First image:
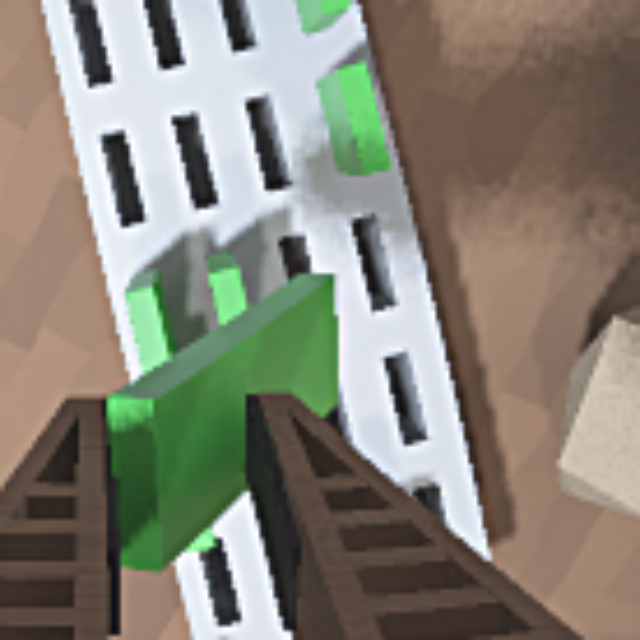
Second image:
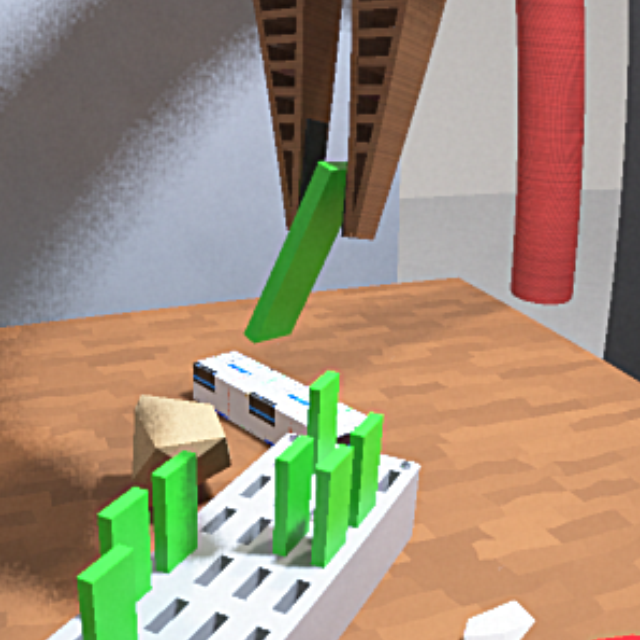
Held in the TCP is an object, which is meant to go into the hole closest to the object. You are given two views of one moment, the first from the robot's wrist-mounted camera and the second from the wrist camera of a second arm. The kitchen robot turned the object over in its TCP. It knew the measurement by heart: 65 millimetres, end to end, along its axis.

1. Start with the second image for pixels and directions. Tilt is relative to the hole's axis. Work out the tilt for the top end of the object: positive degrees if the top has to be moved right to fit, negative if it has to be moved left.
-22°

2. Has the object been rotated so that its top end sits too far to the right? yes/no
yes

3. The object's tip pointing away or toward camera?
away

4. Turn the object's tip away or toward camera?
toward

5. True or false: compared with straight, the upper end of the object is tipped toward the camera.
True

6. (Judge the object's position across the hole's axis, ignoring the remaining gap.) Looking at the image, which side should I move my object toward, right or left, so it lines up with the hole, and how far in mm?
Left, 3.7 mm

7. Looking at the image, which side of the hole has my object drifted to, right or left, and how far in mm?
Right, 3.7 mm

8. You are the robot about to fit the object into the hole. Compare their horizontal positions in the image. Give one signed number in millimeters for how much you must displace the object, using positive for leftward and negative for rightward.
+3.7 mm

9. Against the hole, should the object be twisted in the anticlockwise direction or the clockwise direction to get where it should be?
anticlockwise

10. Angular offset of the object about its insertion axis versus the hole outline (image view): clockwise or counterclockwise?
clockwise

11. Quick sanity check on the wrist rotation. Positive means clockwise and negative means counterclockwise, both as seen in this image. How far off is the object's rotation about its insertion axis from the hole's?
13°

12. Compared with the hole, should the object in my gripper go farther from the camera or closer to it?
It should go farther from the camera.

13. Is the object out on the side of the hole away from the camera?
No
